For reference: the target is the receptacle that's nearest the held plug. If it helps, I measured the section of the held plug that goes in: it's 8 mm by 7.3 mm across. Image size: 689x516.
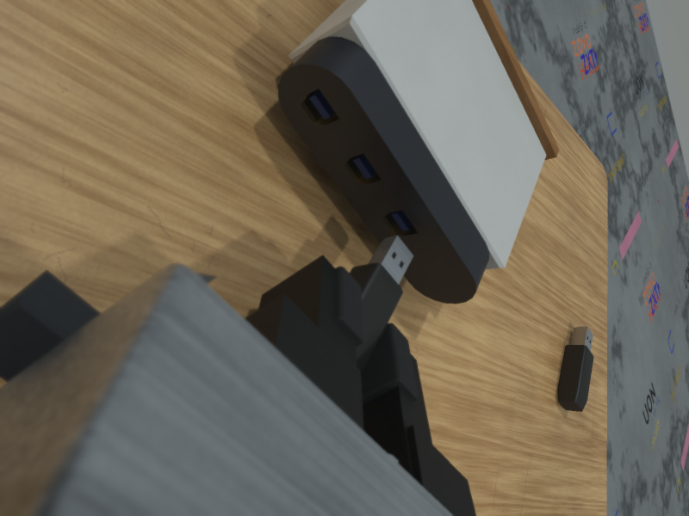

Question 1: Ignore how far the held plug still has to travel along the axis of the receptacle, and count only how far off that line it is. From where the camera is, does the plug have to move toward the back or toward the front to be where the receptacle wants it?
front

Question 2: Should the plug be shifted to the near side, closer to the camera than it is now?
Yes

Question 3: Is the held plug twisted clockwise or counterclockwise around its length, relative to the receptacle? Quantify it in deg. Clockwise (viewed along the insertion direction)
3° counterclockwise

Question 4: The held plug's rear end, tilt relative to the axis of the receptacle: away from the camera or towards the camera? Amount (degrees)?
0°
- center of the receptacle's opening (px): [399, 224]
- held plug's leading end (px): [395, 247]
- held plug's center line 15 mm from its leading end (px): [373, 287]
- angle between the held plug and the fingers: 34°
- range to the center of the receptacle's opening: 14.2 cm
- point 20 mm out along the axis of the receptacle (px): [369, 276]
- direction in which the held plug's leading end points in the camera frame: [0.44, -0.71, 0.55]
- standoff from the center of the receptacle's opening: 6.1 mm
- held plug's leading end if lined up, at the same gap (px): [390, 239]
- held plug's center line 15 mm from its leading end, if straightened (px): [373, 287]
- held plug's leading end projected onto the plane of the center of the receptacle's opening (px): [404, 232]
